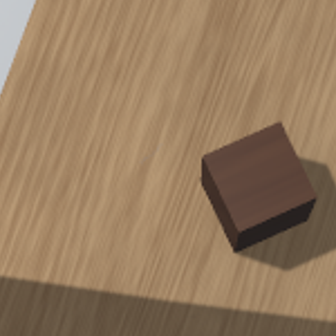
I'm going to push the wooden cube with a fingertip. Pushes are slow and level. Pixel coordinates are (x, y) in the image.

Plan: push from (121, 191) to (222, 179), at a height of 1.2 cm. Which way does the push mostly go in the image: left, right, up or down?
right

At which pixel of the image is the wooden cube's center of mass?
(256, 189)

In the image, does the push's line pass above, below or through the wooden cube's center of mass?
Above it

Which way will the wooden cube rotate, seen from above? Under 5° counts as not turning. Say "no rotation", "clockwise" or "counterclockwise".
clockwise
